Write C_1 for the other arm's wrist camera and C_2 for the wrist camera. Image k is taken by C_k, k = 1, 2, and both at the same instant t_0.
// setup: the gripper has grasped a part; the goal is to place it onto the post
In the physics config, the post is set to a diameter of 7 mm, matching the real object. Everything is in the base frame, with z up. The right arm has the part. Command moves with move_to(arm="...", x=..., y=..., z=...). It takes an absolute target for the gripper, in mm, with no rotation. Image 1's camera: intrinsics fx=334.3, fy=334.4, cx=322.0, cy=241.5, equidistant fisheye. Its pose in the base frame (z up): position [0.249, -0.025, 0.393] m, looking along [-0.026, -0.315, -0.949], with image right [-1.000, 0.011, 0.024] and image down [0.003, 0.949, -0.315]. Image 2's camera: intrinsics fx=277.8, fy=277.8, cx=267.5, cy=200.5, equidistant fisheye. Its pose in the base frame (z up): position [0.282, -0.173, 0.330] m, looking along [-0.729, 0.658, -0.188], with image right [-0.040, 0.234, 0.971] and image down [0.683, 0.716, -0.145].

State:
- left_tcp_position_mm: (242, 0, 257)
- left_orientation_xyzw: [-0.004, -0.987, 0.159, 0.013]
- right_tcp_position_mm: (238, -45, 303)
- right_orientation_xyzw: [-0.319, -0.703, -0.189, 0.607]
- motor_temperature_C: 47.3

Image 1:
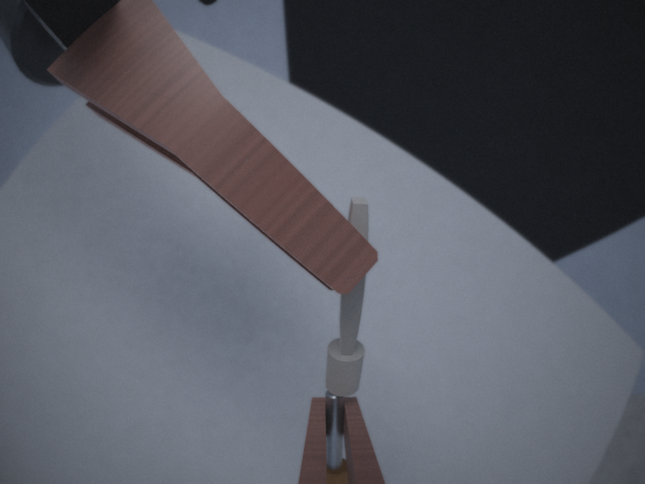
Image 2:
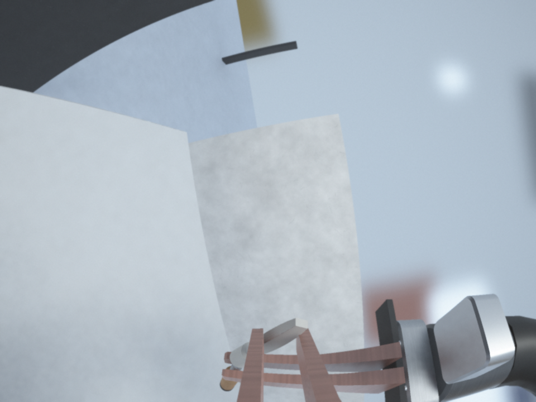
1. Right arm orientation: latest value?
[-0.319, -0.703, -0.189, 0.607]
